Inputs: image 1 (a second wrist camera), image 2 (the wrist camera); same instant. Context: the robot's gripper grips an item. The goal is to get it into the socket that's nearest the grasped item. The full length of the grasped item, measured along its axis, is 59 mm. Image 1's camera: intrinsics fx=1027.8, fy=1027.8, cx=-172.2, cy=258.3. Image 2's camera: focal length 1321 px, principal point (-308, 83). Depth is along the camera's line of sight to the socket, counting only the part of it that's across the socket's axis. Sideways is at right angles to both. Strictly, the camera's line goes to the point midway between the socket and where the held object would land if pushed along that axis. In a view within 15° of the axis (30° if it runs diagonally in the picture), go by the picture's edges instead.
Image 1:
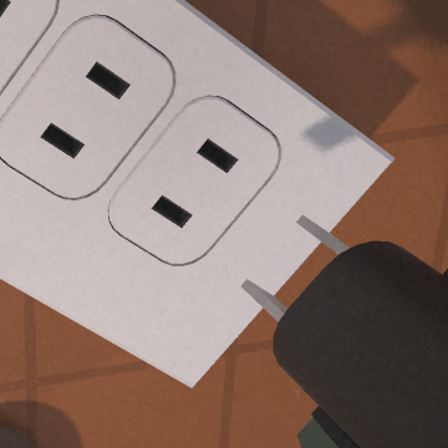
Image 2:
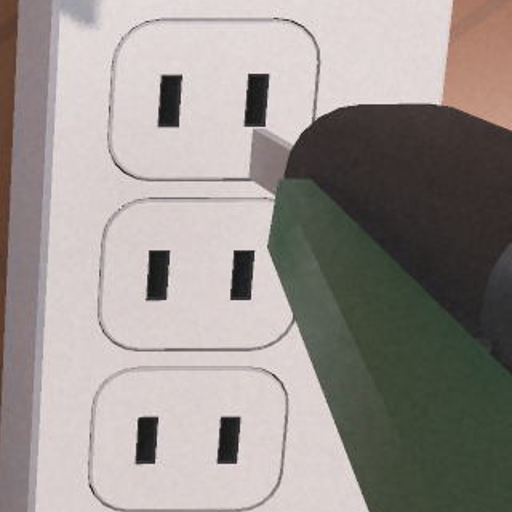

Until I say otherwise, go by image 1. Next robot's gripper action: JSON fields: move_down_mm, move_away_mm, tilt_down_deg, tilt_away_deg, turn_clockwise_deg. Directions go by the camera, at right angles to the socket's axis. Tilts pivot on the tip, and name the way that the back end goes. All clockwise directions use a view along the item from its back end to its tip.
{"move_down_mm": 0.0, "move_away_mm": -0.4, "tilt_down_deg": 0, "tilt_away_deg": 0, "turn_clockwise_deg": 0}
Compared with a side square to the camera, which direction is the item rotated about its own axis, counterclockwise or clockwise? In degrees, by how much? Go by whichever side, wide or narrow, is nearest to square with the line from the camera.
5.1 deg counterclockwise
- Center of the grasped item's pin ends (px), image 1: (283, 258)
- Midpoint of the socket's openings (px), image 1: (194, 184)
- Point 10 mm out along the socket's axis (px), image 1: (220, 205)
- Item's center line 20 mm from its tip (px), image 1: (359, 322)
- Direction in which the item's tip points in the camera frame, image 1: [-0.13, -0.44, 0.89]
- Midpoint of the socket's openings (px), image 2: (213, 100)
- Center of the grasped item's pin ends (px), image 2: (307, 152)
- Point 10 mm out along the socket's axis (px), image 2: (240, 116)
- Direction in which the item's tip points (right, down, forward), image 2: [0.01, -0.20, 0.98]
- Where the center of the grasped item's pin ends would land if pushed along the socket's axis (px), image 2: (213, 98)
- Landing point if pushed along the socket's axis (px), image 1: (196, 185)
